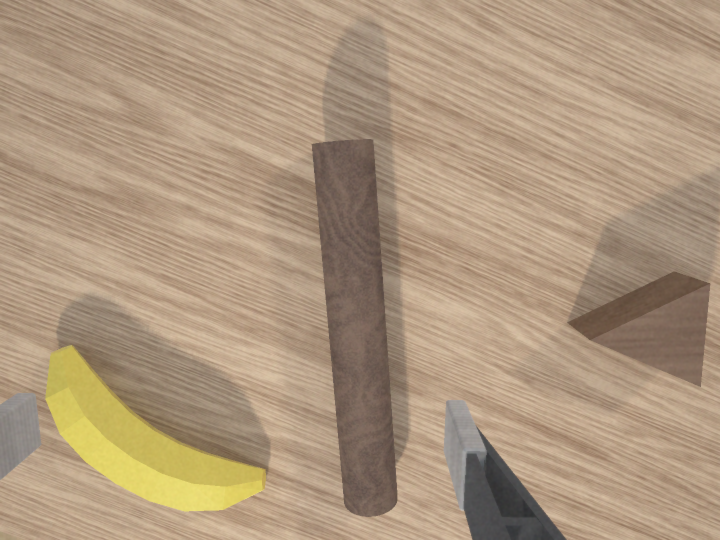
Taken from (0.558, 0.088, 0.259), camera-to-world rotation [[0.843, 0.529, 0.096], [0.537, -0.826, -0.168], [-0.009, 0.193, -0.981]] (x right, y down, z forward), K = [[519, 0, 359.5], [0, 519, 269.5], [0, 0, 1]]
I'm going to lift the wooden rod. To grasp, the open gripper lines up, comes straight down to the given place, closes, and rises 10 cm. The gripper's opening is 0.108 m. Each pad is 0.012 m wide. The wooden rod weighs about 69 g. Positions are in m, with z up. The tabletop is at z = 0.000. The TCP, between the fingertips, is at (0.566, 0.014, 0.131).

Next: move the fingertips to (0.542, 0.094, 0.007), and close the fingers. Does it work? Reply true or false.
true

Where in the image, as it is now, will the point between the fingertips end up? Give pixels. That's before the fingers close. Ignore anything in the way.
(343, 137)

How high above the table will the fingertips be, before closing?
0.007 m
